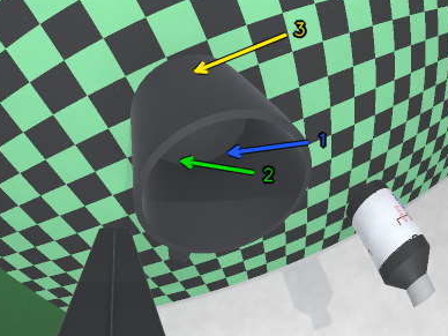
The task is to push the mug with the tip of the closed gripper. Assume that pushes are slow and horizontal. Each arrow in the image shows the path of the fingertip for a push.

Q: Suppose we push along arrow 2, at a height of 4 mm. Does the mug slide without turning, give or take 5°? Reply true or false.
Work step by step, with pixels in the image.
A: The push goes from [252, 172] to [182, 161].
In the image, it goes mostly left.
The center of mass is at [201, 149]. Projected to the push's height, it's at [191, 125].
The push's line passes below the center of mass.
Pushing left, below the center of mass, turns it clockwise.
Answer: false
